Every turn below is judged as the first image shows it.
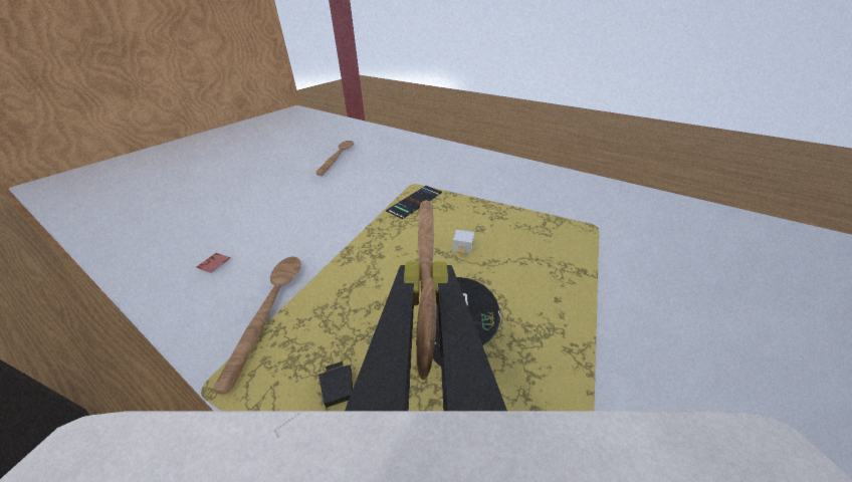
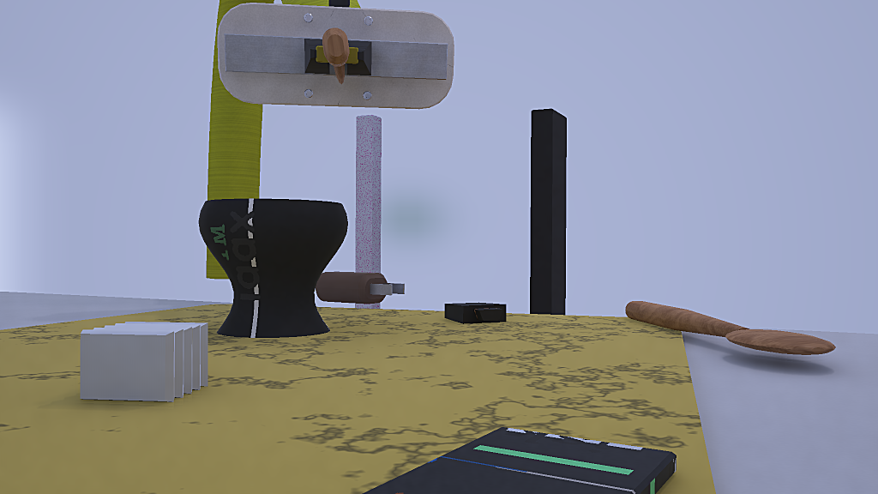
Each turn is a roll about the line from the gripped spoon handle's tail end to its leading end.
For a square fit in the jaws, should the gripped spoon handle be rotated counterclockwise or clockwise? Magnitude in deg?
counterclockwise, 8 degrees
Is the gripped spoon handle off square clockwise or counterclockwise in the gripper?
clockwise
